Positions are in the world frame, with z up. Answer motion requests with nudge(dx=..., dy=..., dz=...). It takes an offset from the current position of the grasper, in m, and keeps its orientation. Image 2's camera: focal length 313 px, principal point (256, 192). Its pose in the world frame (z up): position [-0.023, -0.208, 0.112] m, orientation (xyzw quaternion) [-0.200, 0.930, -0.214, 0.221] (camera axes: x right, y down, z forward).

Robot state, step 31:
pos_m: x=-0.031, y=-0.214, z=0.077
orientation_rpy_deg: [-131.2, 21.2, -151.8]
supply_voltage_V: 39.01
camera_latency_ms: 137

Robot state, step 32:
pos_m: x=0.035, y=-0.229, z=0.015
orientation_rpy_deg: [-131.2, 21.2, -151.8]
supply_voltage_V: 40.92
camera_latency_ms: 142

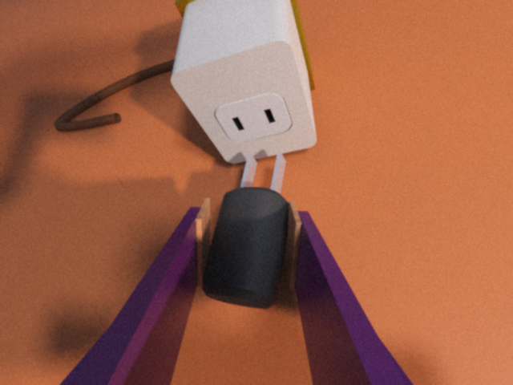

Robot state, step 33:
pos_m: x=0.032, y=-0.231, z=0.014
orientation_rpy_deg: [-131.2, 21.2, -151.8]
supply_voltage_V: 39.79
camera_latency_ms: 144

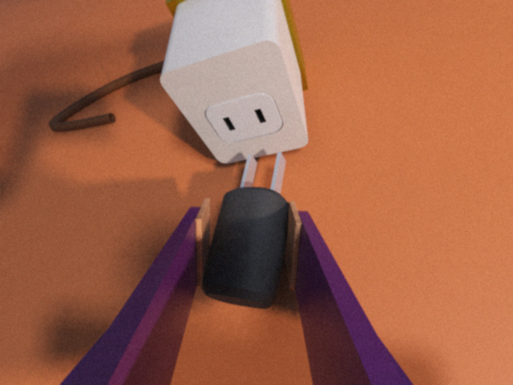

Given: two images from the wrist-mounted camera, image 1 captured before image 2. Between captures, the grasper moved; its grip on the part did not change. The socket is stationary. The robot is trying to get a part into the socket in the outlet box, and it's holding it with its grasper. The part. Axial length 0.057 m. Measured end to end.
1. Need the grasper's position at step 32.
x=0.035, y=-0.229, z=0.015
